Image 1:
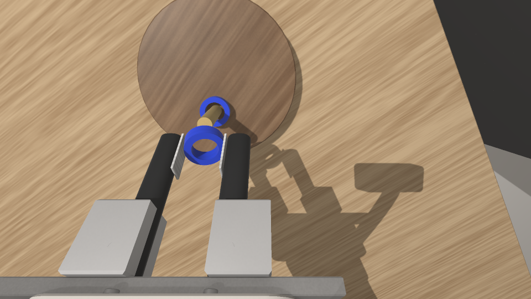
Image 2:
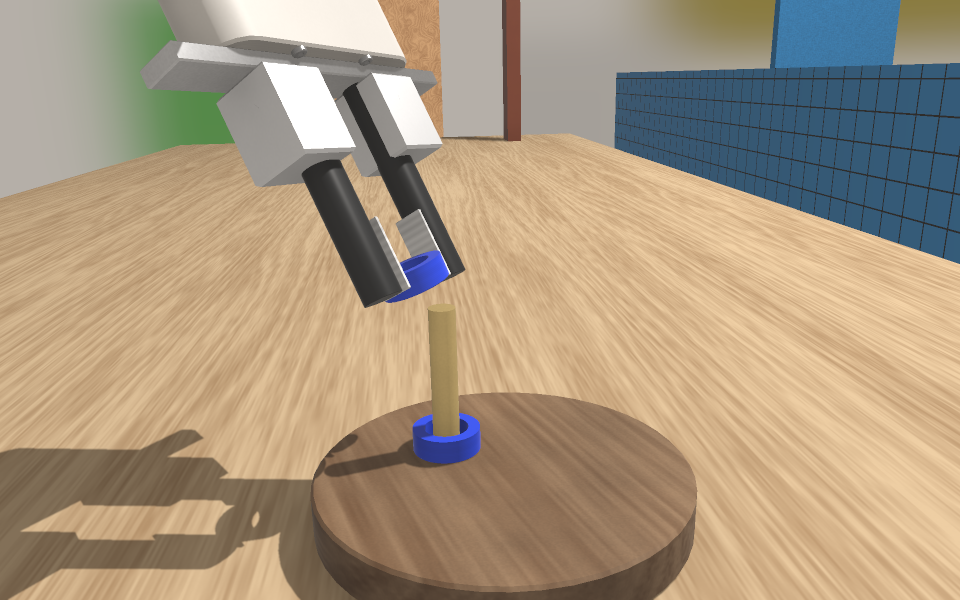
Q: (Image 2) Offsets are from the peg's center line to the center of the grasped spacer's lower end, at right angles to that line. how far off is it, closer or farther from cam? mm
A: farther, 4.5 mm
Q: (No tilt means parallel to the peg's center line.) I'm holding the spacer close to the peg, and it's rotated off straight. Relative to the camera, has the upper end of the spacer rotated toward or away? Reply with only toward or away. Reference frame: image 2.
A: away
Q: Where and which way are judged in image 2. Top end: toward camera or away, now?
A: away
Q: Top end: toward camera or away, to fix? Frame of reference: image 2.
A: toward
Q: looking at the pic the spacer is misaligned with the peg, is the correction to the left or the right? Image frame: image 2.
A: to the right
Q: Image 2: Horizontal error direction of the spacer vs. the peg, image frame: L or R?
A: L
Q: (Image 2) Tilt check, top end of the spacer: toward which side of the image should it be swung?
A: Right
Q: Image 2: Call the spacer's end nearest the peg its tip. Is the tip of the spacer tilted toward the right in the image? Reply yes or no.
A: yes
